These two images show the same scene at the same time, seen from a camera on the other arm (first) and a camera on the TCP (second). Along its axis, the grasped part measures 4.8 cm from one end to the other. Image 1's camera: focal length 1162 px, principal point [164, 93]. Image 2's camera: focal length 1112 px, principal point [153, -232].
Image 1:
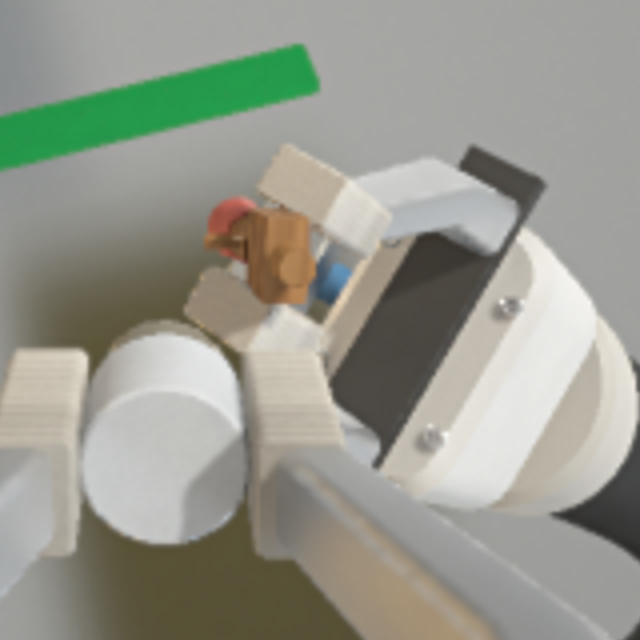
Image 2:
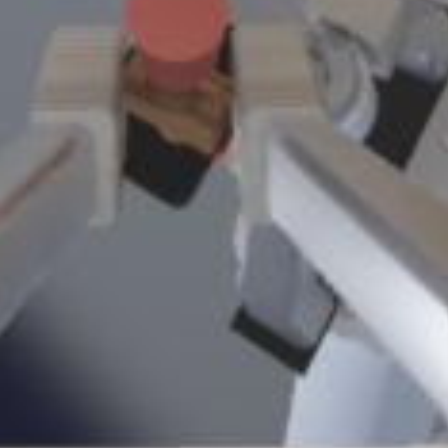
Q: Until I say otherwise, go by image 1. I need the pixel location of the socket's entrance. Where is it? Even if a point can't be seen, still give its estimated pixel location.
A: [164, 379]
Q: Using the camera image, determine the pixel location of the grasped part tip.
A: [298, 268]
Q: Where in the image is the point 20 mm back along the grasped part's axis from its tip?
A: [269, 249]
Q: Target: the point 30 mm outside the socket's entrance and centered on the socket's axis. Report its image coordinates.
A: [164, 298]
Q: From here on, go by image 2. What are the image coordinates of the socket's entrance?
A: [306, 66]
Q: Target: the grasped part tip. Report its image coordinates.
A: [179, 123]
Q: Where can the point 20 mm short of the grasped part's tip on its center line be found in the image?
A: [178, 83]
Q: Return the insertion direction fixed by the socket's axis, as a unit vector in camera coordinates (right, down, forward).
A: [0.25, 0.50, 0.83]
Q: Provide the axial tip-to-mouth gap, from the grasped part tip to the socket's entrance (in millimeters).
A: 26
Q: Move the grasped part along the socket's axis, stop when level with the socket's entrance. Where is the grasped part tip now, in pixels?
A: [213, 158]
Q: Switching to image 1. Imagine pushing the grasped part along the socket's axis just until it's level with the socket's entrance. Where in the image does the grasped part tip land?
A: [319, 333]
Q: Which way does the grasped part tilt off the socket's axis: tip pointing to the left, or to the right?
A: Right
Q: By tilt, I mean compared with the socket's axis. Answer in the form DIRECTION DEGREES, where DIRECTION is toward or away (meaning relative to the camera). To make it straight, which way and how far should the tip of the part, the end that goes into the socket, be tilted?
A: away 9
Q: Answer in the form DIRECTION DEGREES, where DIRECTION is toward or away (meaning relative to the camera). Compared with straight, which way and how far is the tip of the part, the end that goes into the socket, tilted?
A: toward 9
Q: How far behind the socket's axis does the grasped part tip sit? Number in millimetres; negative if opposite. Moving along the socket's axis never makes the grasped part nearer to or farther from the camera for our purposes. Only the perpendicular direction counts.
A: -3
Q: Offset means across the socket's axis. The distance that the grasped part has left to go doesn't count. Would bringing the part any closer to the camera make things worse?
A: Yes
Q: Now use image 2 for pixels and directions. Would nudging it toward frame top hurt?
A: No
